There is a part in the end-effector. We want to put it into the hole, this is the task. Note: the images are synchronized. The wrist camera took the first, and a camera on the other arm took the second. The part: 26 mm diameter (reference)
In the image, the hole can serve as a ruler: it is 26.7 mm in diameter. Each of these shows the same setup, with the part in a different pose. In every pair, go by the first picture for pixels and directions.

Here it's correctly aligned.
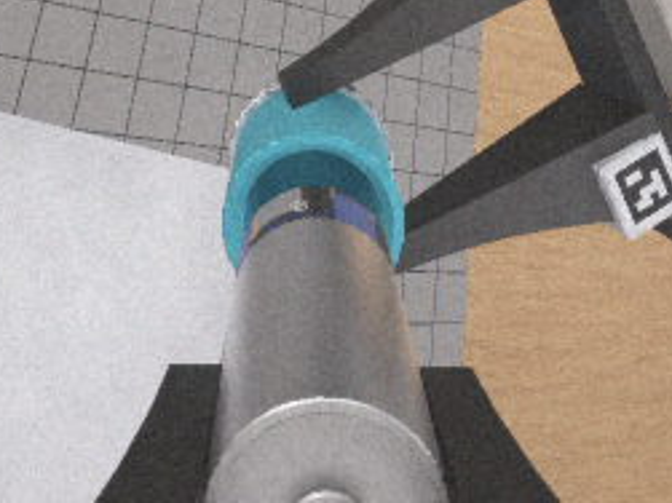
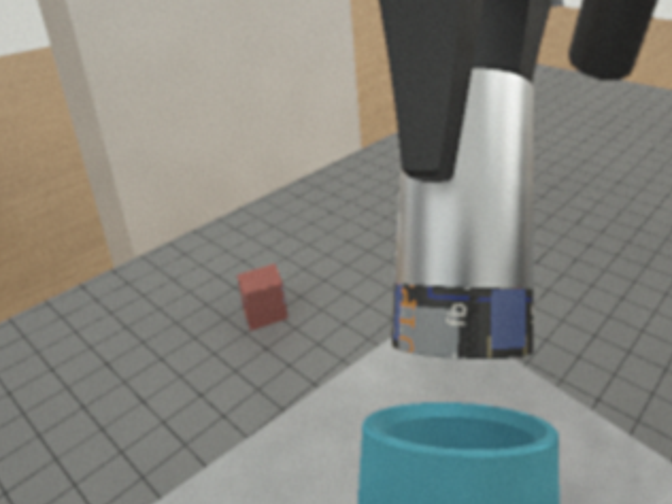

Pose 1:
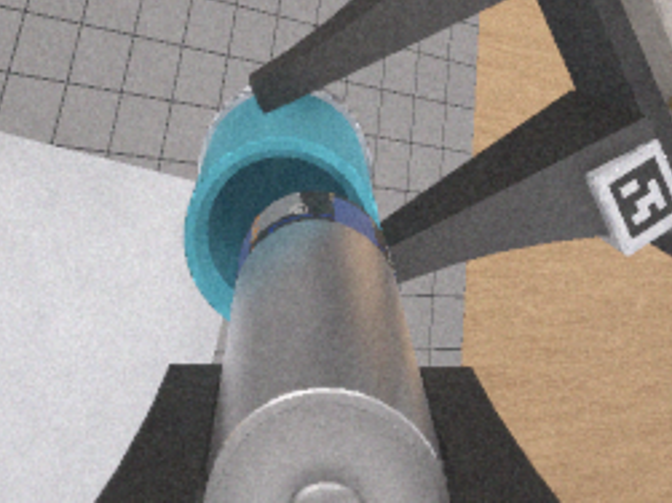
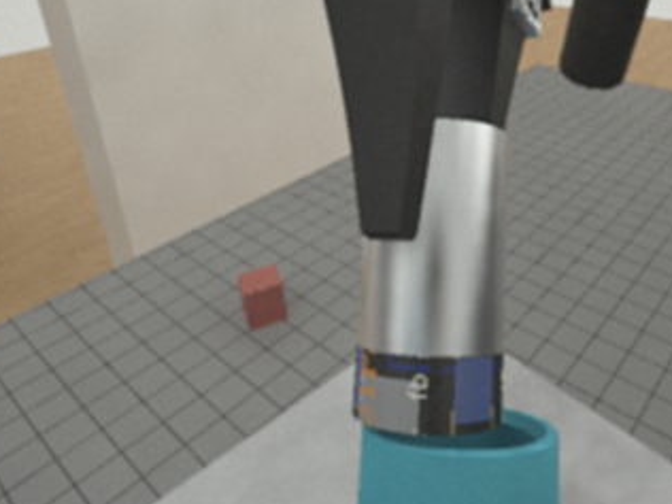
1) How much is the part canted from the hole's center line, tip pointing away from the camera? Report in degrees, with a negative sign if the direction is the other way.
0
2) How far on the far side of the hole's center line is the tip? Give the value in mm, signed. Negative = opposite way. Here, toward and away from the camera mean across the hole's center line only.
3.9

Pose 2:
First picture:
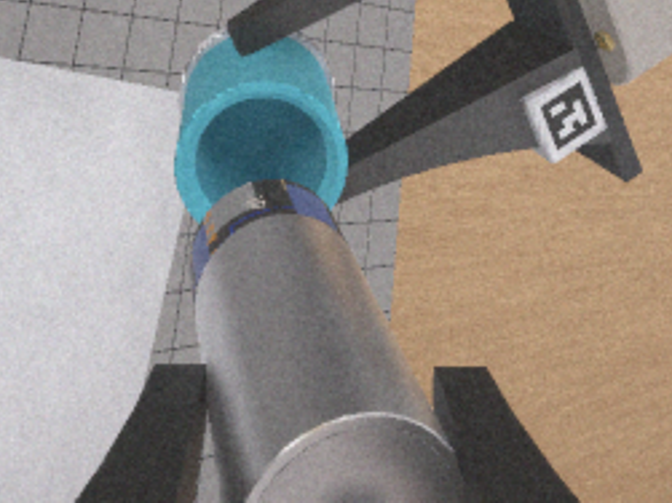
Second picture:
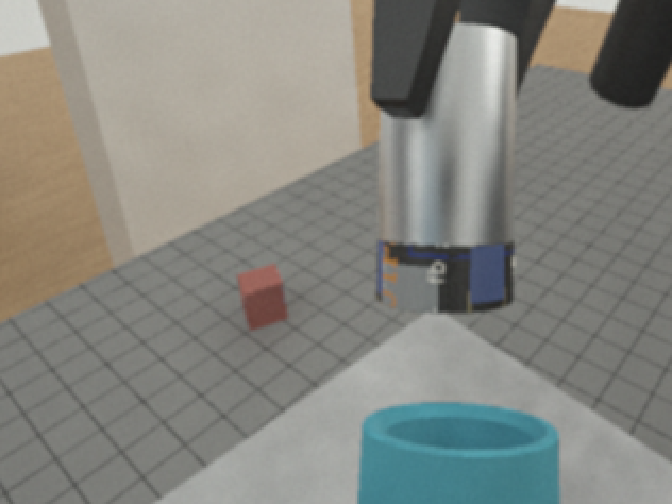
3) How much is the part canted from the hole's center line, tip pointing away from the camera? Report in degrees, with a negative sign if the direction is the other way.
2
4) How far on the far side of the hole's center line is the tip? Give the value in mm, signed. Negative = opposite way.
3.8

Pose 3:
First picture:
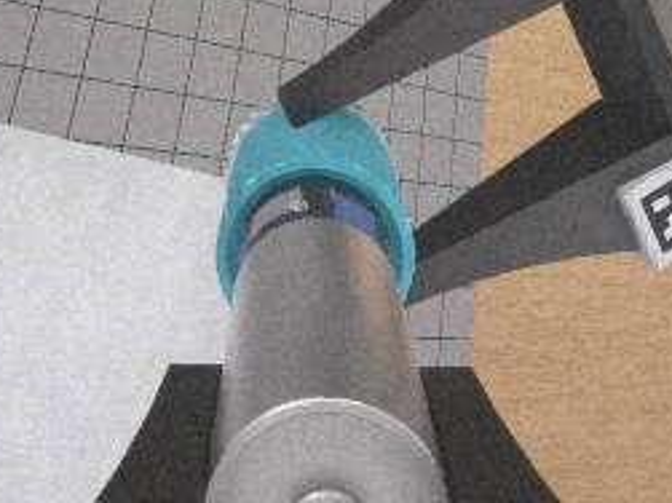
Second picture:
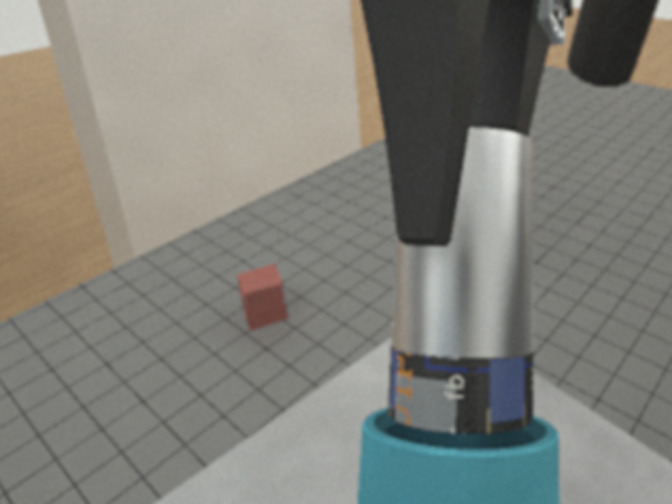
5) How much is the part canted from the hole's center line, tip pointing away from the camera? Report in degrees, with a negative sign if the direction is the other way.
0
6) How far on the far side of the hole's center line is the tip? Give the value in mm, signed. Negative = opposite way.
0.0

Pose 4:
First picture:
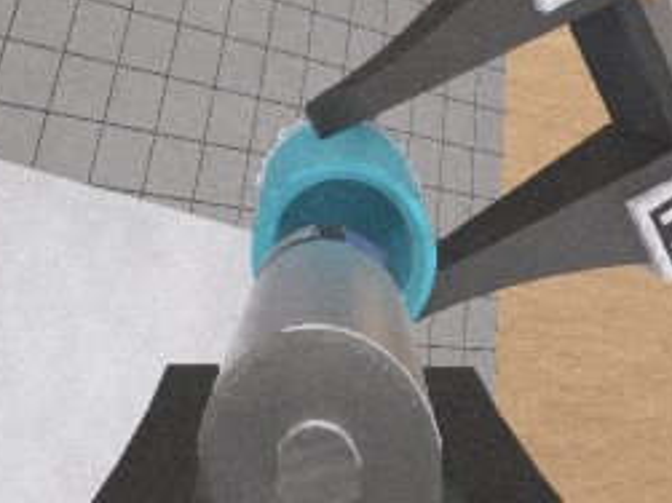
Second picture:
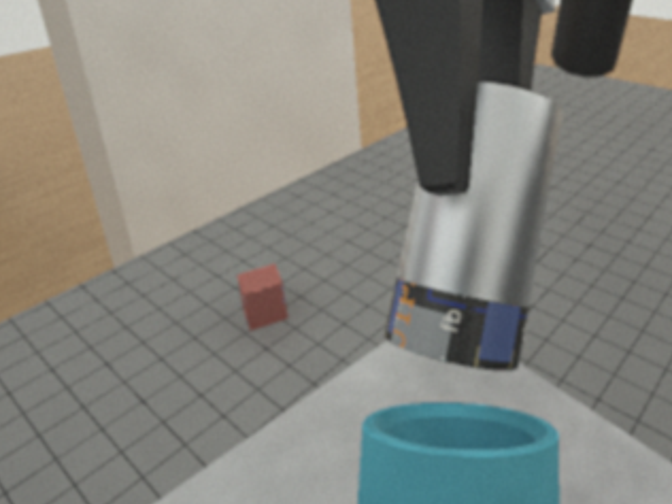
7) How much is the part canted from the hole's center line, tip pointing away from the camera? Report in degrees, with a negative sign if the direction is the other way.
10
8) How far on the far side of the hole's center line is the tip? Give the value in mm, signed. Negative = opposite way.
3.3

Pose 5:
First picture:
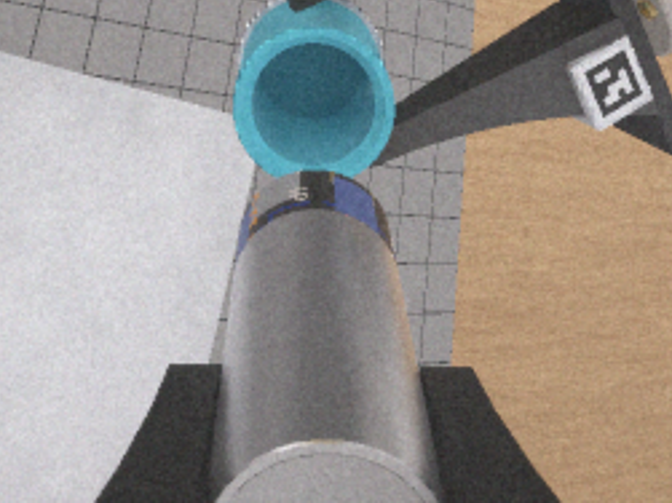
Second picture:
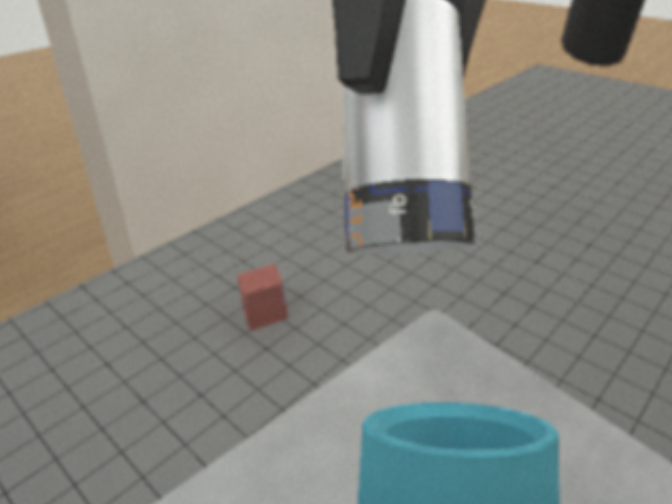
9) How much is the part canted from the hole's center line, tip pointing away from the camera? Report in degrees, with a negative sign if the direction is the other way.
-6
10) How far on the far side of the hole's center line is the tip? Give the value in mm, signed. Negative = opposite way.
11.5
